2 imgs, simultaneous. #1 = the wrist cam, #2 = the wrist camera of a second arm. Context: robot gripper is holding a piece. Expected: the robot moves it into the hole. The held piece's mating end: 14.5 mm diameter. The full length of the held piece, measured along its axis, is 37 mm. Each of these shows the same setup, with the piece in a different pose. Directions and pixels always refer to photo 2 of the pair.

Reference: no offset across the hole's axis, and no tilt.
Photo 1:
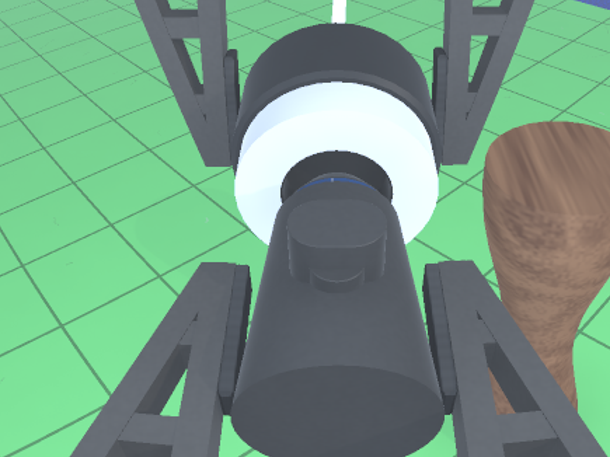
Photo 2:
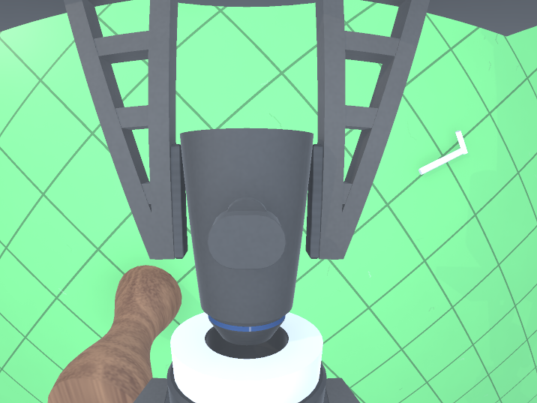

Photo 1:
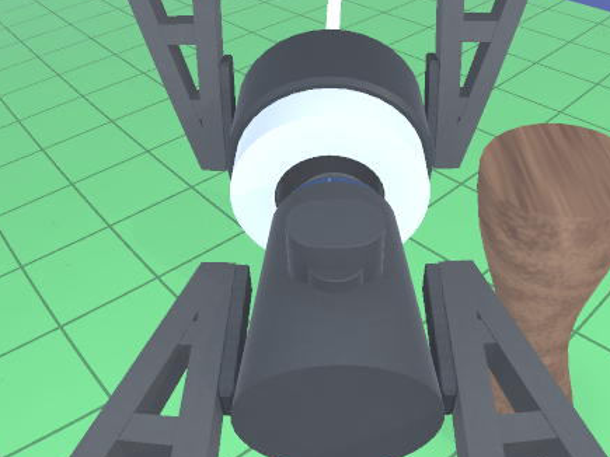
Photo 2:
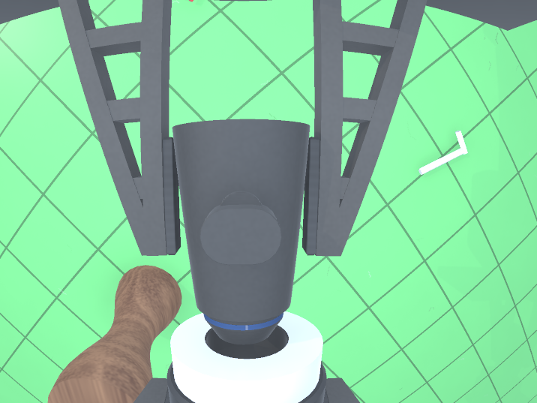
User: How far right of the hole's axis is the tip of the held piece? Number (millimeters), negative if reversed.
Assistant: -1
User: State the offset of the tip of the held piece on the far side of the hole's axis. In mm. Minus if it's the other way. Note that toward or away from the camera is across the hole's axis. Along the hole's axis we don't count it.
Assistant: -2
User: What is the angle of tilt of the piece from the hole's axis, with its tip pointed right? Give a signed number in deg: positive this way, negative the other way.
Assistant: 1
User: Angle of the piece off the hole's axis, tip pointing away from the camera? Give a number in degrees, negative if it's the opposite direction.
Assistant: 0
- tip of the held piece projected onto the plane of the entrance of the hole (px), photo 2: (243,340)
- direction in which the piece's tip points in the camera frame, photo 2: [0.01, 0.95, 0.31]
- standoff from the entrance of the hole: 2 mm

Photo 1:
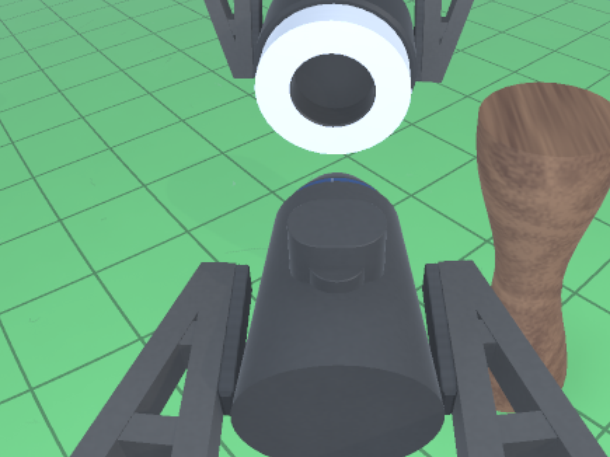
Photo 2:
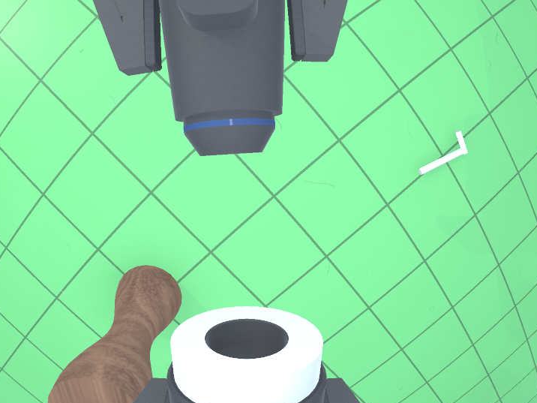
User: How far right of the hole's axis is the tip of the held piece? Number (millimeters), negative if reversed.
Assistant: -3
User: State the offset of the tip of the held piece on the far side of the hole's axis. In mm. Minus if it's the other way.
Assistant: -3
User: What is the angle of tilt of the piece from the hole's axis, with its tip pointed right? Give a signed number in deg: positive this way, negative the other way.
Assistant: 3
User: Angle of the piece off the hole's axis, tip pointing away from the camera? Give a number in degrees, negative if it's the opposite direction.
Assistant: 0
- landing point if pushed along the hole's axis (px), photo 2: (233,344)
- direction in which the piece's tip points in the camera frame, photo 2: [0.06, 0.95, 0.31]
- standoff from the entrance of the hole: 34 mm

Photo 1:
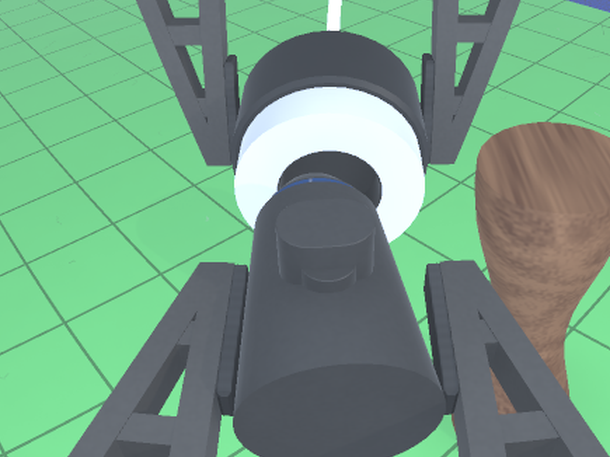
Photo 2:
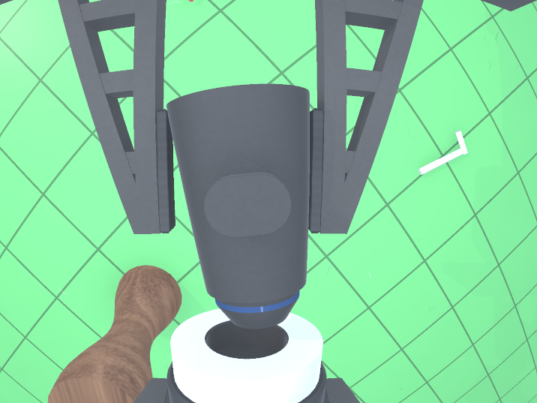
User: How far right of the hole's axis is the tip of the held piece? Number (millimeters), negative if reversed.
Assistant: 2
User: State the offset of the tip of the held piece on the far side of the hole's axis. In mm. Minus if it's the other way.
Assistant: -4
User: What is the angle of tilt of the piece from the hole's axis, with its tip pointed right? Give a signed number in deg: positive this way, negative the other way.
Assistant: 6
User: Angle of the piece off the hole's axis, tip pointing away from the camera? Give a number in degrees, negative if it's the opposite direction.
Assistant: 0
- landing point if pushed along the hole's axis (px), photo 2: (258,347)
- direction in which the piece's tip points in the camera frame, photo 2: [0.10, 0.95, 0.31]
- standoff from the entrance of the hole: 6 mm
